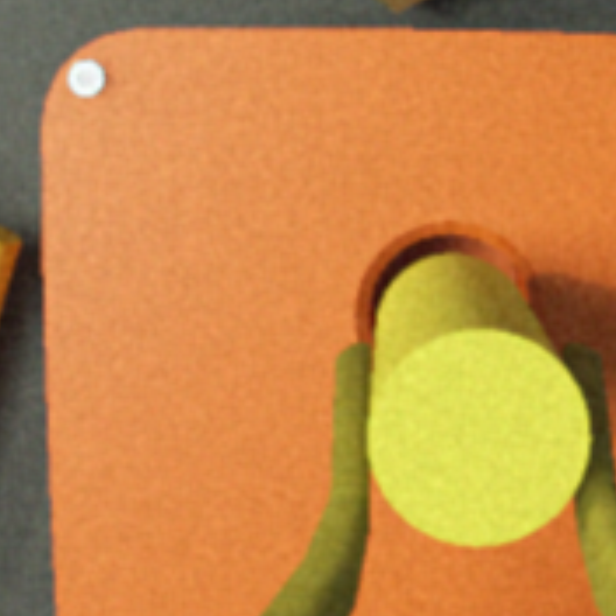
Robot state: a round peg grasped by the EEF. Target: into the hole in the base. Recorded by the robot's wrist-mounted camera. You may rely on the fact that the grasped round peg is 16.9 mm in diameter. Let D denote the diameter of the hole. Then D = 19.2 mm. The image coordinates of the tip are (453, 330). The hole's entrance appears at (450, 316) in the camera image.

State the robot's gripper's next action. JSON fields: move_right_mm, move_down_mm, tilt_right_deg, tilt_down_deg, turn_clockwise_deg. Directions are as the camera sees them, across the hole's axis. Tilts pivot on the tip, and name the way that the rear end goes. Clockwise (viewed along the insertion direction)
{"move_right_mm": 0.0, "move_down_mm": 0.0, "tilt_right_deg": 0, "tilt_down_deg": 0, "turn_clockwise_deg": 0}
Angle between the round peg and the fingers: 33 deg
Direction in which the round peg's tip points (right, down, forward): [-0.02, -0.21, 0.98]

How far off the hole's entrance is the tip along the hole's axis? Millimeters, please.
Unclear from nearly end-on: about 1 to 20 mm. A side view would help.
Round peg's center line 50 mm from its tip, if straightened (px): (476, 428)
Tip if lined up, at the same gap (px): (453, 330)
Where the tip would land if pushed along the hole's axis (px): (450, 316)
